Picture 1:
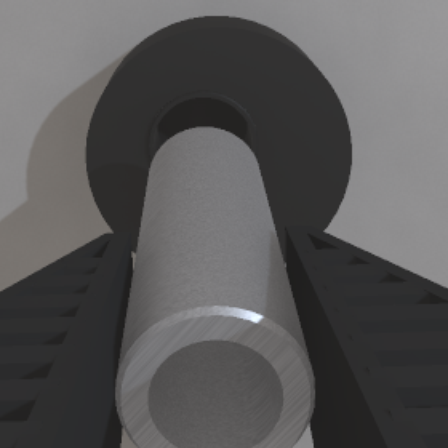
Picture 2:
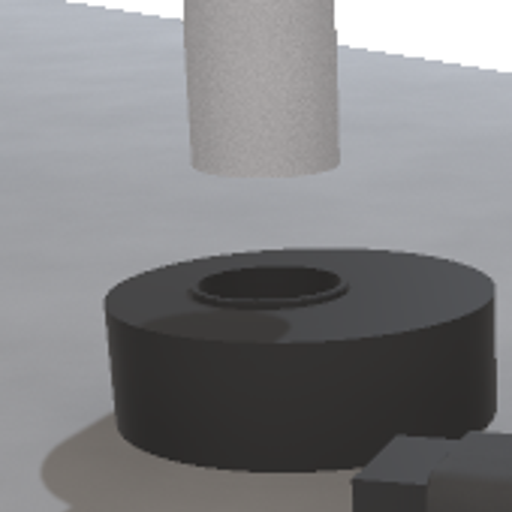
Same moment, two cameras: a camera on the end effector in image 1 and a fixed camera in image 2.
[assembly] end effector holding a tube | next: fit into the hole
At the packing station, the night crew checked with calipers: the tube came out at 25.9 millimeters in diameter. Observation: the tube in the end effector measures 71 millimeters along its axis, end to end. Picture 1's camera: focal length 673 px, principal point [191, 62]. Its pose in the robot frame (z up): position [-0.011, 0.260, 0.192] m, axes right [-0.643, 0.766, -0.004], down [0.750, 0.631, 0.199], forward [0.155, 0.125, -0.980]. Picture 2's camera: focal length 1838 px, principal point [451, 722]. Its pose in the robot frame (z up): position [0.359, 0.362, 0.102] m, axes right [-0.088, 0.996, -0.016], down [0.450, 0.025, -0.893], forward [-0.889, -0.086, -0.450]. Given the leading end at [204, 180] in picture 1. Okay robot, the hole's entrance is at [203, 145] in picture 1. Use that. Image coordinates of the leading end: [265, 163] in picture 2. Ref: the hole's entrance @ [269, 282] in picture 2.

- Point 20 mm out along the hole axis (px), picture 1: [204, 173]
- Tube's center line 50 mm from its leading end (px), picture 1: [210, 304]
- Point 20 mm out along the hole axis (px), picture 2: [262, 169]
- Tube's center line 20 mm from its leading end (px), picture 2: [260, 42]
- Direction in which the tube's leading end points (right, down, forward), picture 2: [0.00, 0.89, 0.47]
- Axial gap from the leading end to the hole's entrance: 2.1 cm
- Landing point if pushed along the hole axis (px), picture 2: [273, 283]
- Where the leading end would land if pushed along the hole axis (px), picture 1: [203, 150]
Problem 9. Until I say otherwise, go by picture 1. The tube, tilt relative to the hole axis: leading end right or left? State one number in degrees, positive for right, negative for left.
0
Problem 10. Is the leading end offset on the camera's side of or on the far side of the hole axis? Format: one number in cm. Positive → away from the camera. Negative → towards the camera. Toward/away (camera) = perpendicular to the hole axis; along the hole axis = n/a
0.1
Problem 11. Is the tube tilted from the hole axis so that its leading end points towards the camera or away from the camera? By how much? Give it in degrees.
Towards, 1°
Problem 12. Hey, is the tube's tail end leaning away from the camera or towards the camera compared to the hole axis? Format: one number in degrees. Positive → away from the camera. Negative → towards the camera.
1
